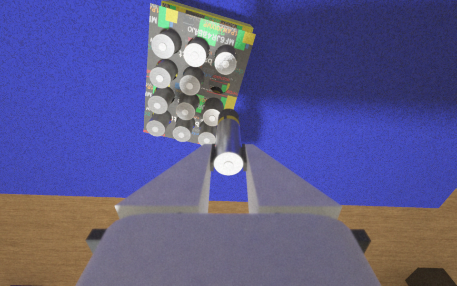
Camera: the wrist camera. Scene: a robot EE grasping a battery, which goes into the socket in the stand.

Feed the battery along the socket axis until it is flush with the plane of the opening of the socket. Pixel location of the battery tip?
[228, 99]
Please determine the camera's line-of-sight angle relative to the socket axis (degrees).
18°
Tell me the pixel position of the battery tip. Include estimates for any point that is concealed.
[228, 117]
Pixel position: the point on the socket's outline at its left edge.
[208, 83]
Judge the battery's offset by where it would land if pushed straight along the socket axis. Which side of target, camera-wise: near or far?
Far.
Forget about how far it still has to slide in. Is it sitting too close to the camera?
No
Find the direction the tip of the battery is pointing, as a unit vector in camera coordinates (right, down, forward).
[0.00, -0.55, 0.84]
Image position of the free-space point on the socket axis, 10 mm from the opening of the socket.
[219, 87]
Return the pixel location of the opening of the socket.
[219, 83]
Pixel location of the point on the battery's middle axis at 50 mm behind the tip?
[228, 150]
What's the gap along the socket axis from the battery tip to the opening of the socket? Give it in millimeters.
Hard to tell at this size: about 33 to 56 mm. A closer look would help.
